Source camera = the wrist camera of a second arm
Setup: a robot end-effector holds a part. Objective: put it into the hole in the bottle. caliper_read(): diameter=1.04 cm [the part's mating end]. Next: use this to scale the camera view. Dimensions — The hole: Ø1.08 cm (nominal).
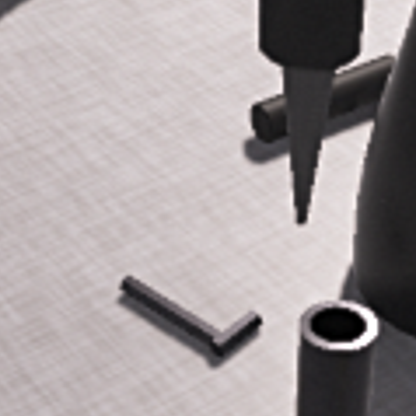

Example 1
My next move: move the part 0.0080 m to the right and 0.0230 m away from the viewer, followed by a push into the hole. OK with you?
No. That move goes the wrong way. Tilt the part's tail end 3.0° toward the viewer, pivoting on its tip. Shift the part 0.0080 m to the right and 0.0230 m toward the viewer. Then push it straight in.
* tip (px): (301, 223)
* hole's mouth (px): (338, 324)
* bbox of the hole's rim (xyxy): [309, 306, 367, 343]
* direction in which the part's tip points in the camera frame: [-0.04, 0.78, 0.62]
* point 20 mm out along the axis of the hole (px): (344, 233)
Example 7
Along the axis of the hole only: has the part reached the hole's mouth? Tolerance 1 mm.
no
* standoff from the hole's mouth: 0.0064 m
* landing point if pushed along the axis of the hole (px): (300, 250)
